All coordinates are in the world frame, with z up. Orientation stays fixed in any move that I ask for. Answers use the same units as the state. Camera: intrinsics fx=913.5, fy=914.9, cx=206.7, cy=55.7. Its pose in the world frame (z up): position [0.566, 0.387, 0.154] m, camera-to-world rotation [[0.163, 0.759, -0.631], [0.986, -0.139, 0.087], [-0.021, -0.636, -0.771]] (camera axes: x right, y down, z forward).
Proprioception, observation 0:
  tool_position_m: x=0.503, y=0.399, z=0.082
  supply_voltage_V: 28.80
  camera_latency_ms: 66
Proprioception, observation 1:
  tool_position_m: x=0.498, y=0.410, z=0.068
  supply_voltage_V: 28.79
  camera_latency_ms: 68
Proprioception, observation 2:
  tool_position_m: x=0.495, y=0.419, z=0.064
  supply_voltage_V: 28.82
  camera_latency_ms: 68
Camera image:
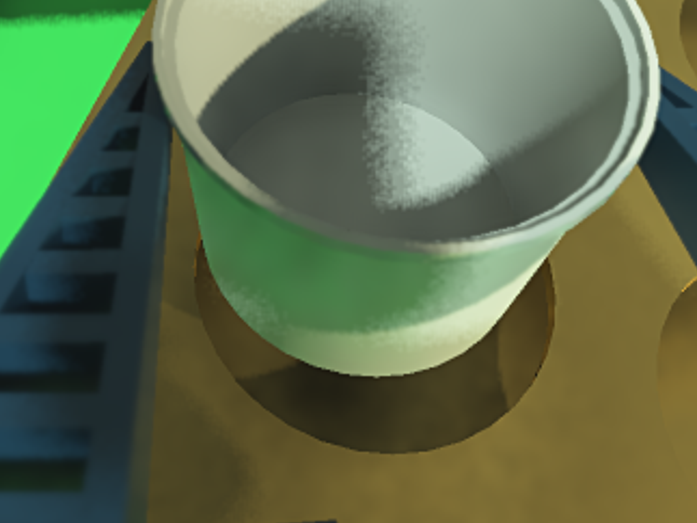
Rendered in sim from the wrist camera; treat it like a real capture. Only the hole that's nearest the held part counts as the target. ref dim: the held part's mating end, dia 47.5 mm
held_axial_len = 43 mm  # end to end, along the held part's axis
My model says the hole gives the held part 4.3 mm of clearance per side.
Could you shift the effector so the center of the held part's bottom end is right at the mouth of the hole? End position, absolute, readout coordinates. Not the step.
x=0.498, y=0.421, z=0.053
